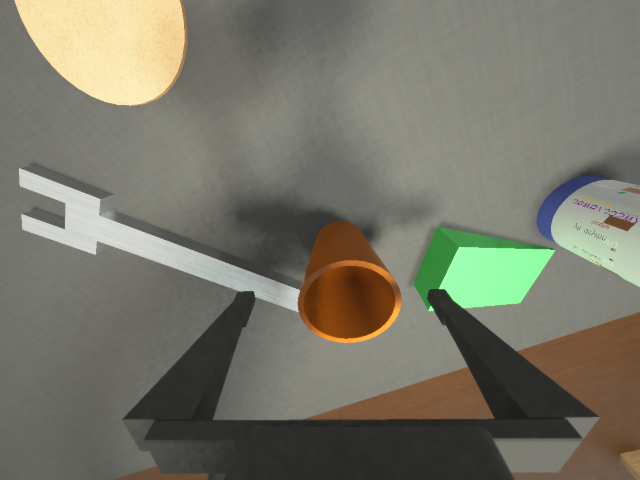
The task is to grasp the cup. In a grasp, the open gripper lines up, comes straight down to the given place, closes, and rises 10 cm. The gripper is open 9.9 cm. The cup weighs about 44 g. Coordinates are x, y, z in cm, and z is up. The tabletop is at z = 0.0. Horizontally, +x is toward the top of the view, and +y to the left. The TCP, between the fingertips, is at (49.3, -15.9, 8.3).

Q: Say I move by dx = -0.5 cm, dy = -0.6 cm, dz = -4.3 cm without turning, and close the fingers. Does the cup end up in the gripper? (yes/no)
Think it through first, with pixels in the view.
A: Open fingertips: (278, 264) and (412, 263)
Their height above the table: 4.0 cm
Way in: clear.
The fingers overlap it by 4.3 cm from their tips.
Width at the pads: 5.6 cm
Once gripped, the pads press on it head-on.
Weight: about 44 g
Center of mass: (343, 266), 0.4 cm horizontally from the middle of where it's gripped
The pads can hold that.
Answer: yes

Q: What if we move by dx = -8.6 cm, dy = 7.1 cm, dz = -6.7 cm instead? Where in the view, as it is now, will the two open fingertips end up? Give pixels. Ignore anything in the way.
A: (208, 324) and (310, 323)

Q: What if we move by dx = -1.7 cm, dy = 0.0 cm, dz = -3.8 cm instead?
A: (269, 281) and (403, 280)
